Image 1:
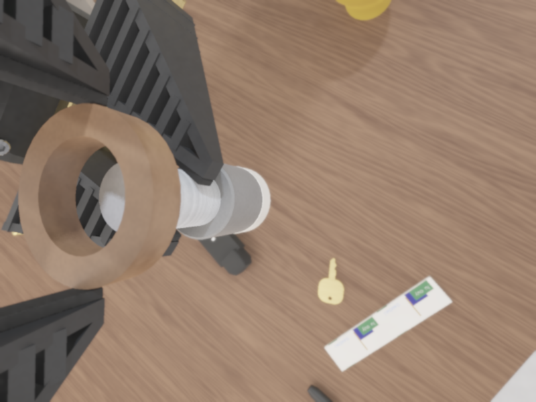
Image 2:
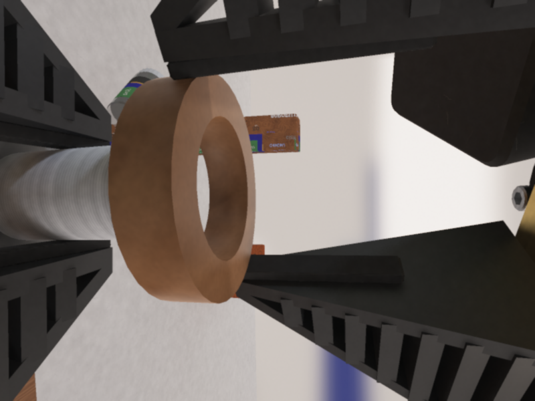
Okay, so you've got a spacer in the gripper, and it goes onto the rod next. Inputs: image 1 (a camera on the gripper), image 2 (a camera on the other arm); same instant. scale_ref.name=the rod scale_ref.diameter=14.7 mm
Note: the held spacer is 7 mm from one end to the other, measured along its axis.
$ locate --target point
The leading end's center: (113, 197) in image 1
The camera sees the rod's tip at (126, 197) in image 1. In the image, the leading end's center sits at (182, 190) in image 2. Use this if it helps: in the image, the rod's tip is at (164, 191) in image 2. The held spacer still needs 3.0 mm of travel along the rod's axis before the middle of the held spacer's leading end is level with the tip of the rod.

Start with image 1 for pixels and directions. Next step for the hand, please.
It's lined up and straight, so push it straight on.
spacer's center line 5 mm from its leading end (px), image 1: (90, 196)
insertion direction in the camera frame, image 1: [0.35, 0.01, 0.94]
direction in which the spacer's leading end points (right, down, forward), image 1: [0.35, 0.01, 0.94]
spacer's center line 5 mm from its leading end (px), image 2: (213, 189)
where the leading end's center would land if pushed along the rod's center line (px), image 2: (163, 191)
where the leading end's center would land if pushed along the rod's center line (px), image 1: (125, 197)
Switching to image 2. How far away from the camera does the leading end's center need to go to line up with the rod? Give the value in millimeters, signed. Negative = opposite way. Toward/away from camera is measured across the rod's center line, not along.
+0.1
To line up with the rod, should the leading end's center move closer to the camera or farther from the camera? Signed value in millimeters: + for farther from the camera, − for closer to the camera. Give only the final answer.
+0.1
